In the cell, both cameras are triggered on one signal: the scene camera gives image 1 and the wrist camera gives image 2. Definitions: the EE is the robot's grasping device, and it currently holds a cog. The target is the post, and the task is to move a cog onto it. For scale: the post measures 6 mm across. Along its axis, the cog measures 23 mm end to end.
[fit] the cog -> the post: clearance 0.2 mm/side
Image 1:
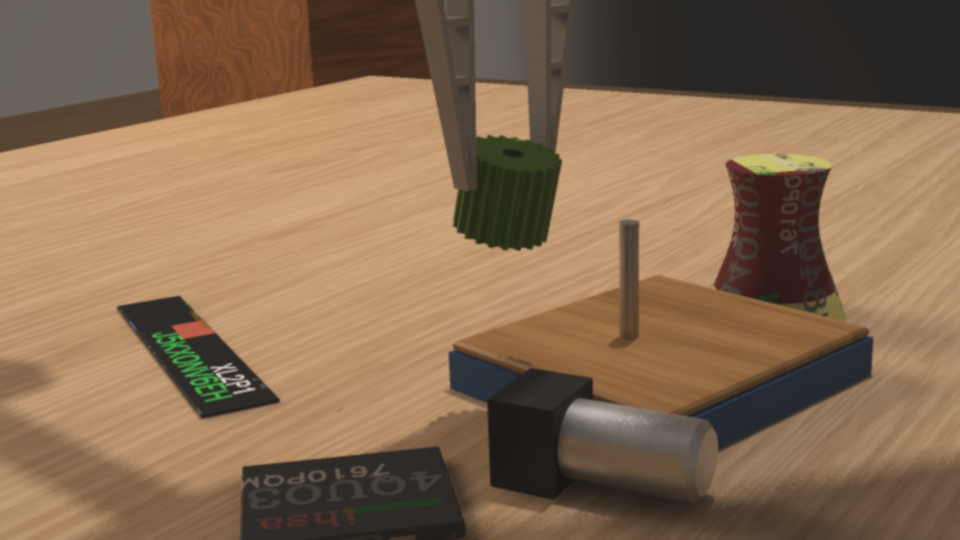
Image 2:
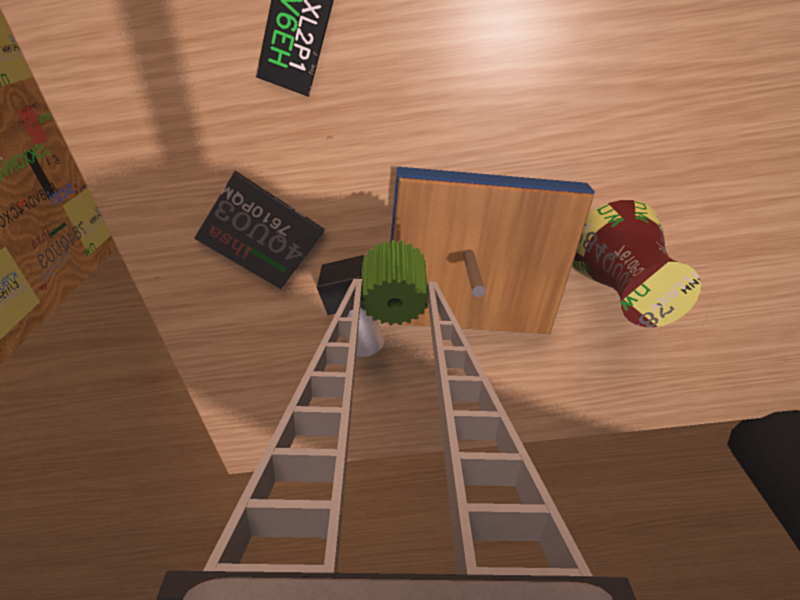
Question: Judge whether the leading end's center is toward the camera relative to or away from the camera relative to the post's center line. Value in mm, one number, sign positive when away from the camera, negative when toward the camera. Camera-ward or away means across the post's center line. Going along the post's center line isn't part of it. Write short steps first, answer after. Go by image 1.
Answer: Image 1: leading end at [500, 229], post at [629, 221]
Image 2: leading end at [394, 263], post at [478, 291]
Let g be the gap along the axis, d the offset away from image 1's camera, and s the offset to the right in image 1
s ≈ -37.6 mm
In image 1 it looks -2.0 mm out along the axis: 0.97 g + 0.25 d + 0.01 s = -2.0
In image 2 it looks -32.0 mm across the axis (right is positive): 0.93 d + 0.37 s = -32.0
Solving: g = 3.3 mm, d = -19.4 mm
=> -19.4

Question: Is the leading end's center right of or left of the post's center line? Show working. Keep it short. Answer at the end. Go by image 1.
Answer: Leading end at [500, 229], post at [629, 221]
Gap along the axis ≈ 3.5 mm
Pushed straight on, it lands at [500, 241]
Its miss has a component of 128.9 px left
Scale that way ≈ 3.43 px/mm
Offset = 128.9 / 3.43 = 37.6 mm
=> Left

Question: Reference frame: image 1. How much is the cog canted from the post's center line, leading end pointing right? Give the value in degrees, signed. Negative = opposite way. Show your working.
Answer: Leading end at [500, 229]
20 mm back along its center line: [511, 164]
If it were straight, that would be at [498, 160]
The difference has a component of 14.0 px right
At about 3.57 px/mm, that's 14.0 / 3.57 = 3.9 mm
Its tail end leans asin(3.9 / 20) = 11° that way, so its leading end points left
=> -11

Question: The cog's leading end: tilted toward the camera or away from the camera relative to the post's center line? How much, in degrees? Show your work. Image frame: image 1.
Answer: If it were straight, the cog would be seen about 75° from end-on
It's seen about 66° from end-on
Its tail end leans 75 - 66 = 9° toward the camera, so its leading end points away from the camera
=> Away, 9°
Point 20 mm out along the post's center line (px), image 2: [485, 316]
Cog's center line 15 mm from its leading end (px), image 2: [394, 288]
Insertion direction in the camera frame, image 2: [-0.02, -0.54, 0.84]
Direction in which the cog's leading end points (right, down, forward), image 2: [-0.02, -0.73, 0.68]
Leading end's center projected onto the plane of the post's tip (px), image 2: [393, 260]

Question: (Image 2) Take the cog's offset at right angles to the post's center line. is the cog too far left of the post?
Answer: yes
